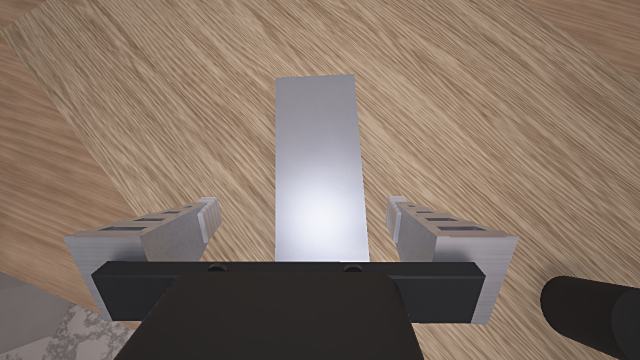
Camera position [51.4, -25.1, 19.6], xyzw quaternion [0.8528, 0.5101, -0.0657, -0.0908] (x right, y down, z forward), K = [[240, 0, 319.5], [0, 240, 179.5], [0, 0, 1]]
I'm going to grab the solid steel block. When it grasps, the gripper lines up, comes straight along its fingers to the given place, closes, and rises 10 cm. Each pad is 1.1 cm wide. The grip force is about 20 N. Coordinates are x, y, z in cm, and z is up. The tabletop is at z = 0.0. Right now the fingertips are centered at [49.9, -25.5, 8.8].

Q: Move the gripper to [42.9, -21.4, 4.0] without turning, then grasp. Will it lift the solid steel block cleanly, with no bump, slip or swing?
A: No.

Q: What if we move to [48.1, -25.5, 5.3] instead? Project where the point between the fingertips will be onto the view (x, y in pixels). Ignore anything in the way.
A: [294, 189]

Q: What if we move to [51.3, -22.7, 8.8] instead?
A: [370, 206]

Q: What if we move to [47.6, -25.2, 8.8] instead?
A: [284, 165]

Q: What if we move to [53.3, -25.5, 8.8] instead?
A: [339, 280]
